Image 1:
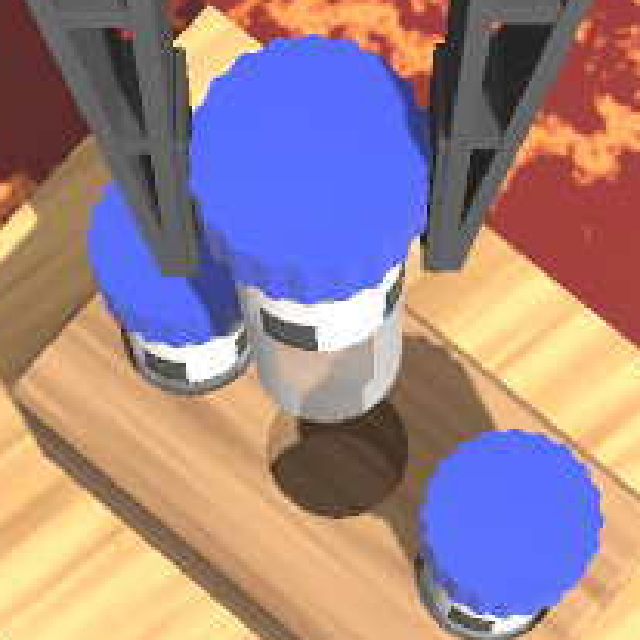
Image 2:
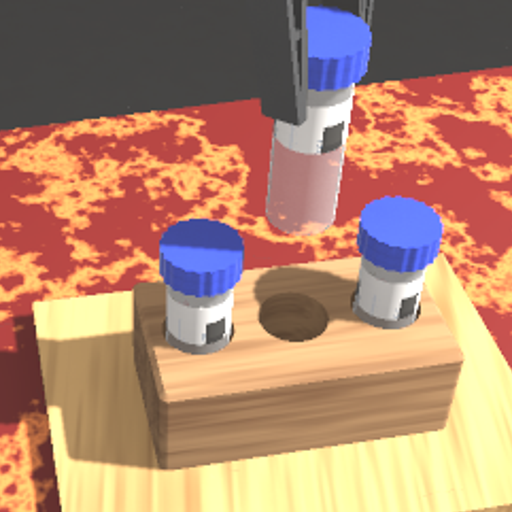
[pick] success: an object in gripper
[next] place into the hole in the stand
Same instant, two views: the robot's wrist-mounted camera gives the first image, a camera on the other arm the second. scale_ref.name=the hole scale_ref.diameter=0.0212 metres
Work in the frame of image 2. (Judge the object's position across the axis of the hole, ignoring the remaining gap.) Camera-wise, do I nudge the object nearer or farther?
farther

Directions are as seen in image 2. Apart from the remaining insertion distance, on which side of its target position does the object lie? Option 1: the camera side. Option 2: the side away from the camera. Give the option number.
1

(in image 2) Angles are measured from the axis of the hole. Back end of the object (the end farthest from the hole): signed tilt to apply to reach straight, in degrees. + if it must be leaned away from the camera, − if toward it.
3°

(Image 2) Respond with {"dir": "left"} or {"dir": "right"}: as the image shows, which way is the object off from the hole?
{"dir": "left"}

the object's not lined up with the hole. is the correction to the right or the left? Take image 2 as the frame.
to the right

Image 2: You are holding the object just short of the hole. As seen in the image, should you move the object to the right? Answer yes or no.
Yes
